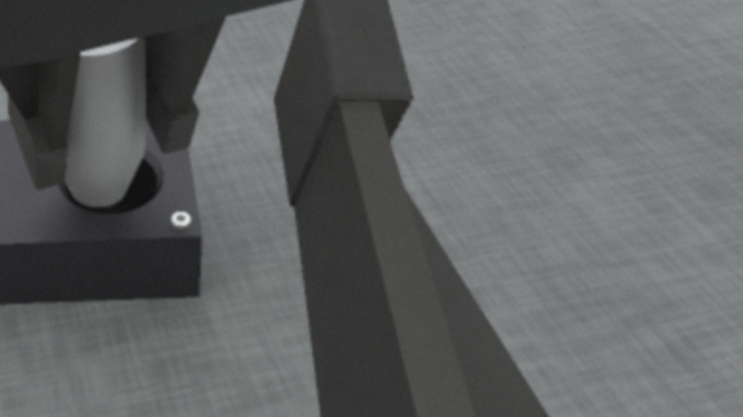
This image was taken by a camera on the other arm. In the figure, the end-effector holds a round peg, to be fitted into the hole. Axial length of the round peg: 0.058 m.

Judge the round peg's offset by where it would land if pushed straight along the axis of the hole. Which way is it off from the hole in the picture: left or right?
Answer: Left
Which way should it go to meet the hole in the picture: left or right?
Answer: Right
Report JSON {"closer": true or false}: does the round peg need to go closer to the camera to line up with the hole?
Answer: {"closer": false}
